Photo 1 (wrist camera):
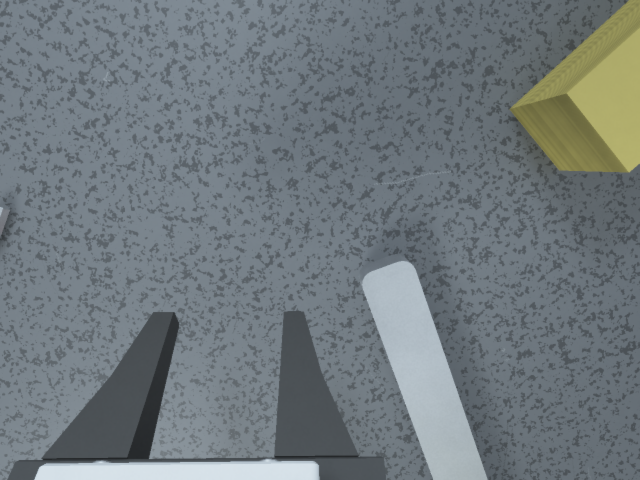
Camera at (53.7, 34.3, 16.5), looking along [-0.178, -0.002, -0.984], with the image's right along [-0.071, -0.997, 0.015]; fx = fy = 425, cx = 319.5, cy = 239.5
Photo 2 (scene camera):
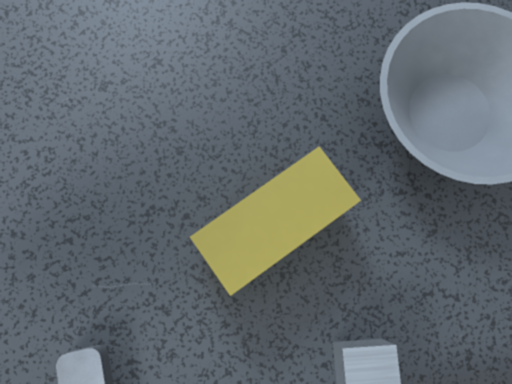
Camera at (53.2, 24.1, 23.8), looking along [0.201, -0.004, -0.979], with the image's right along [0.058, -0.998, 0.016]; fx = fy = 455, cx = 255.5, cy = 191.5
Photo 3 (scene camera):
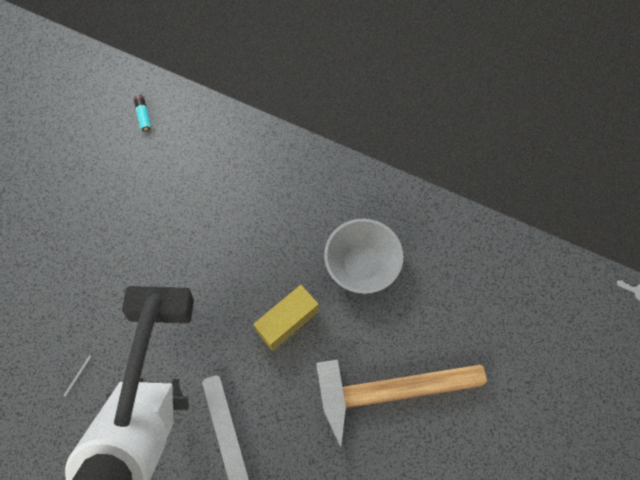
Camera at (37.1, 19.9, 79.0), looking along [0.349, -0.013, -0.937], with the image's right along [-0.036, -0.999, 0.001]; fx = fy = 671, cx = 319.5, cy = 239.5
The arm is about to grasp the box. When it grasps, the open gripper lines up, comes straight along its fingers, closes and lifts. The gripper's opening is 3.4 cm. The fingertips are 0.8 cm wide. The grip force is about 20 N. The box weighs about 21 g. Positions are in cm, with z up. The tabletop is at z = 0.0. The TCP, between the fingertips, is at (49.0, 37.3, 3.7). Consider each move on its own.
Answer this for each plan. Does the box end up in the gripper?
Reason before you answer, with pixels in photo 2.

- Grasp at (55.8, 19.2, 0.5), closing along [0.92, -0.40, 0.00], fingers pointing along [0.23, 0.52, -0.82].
Open fingertips: (333, 269) and (361, 210)
Their height above the table: 0.5 cm
Way in: clear.
Between the pads: nothing. They close 0.5 cm to the side of it.
Answer: No

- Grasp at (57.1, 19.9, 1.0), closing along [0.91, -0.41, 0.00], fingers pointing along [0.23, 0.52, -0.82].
Open fingertips: (321, 241) and (349, 182)
Their height above the table: 1.0 cm
Way in: clear.
The fingers overlap it by 1.4 cm from their tips.
They meet a corner or a slope.
That's too steep for friction to hold.
Answer: No
